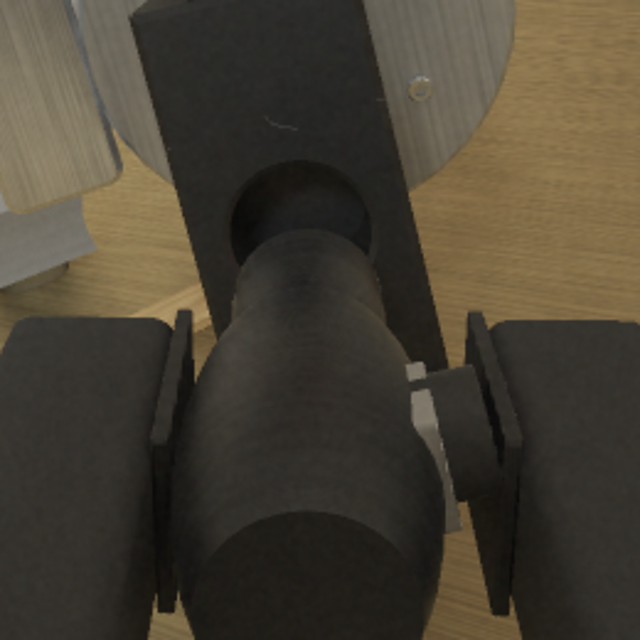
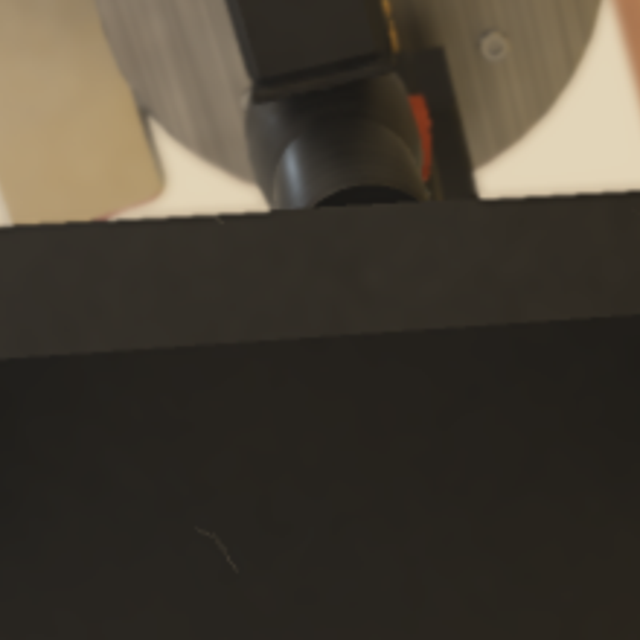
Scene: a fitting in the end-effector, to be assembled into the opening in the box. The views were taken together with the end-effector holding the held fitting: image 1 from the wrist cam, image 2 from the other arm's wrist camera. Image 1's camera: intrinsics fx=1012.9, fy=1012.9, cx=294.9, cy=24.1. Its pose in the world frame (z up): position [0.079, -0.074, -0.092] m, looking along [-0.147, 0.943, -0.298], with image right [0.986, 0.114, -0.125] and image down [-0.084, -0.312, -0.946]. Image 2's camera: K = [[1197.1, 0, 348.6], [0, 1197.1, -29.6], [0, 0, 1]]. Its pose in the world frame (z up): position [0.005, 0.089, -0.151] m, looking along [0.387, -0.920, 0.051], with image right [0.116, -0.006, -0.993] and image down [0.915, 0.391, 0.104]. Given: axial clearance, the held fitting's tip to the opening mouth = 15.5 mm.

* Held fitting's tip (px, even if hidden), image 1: (308, 295)
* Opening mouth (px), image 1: (300, 235)
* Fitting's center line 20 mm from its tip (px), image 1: (307, 410)
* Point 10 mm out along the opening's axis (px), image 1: (299, 272)
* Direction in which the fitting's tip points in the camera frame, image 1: [0.01, -0.16, 0.99]
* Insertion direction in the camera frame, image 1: [0.02, -0.16, 0.99]
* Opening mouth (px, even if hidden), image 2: (395, 355)
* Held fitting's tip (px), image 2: (365, 256)
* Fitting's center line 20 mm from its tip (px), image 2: (337, 157)
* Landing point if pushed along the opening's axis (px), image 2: (396, 366)
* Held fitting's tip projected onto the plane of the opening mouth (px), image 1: (308, 234)
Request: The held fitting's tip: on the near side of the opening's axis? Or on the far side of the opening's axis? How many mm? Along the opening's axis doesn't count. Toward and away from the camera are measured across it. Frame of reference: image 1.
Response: 0.2 mm to the near side
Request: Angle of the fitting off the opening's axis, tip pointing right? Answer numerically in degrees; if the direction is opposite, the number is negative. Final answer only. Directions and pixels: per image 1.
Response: 0
